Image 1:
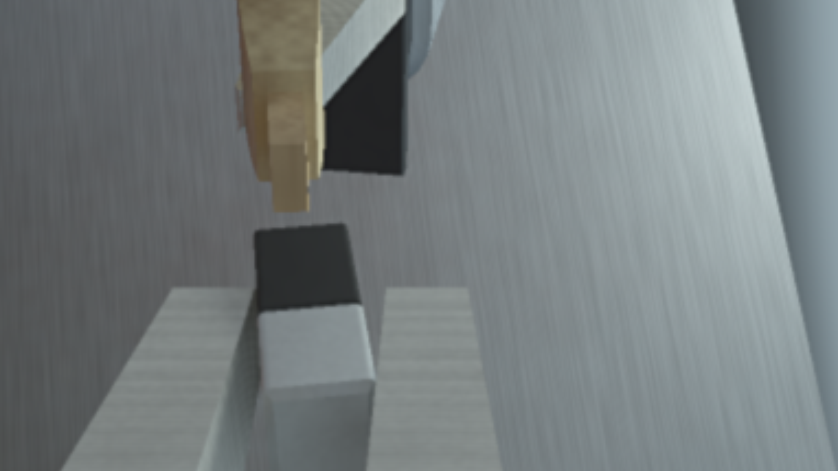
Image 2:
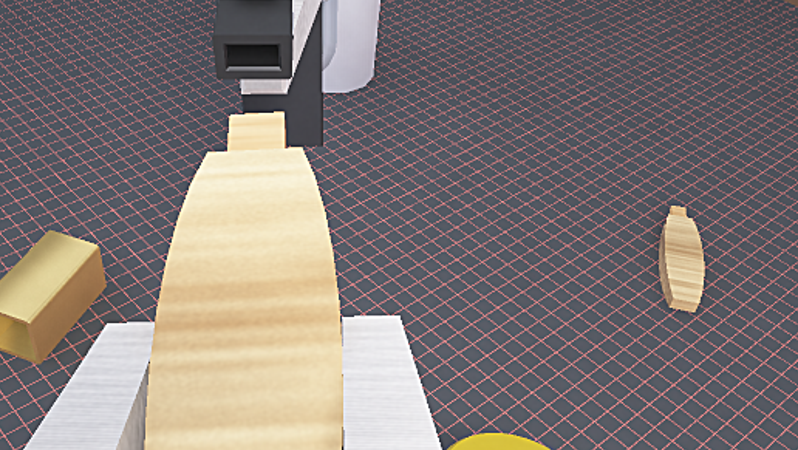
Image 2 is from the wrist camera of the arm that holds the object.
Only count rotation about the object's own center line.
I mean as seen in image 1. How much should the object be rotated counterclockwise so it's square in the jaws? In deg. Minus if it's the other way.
0
